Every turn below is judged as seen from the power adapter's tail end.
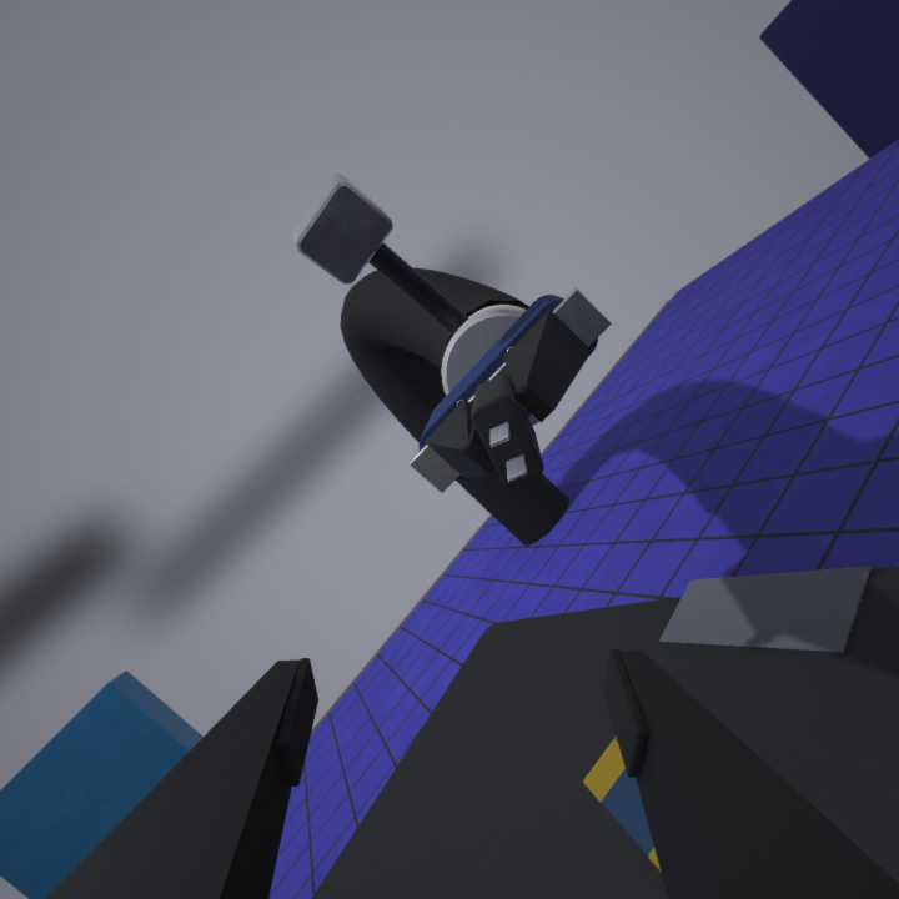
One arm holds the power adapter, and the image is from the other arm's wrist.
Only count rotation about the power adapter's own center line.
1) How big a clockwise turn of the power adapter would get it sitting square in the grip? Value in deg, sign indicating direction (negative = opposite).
21
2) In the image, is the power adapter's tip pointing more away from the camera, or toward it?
Toward
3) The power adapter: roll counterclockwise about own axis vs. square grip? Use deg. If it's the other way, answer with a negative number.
21
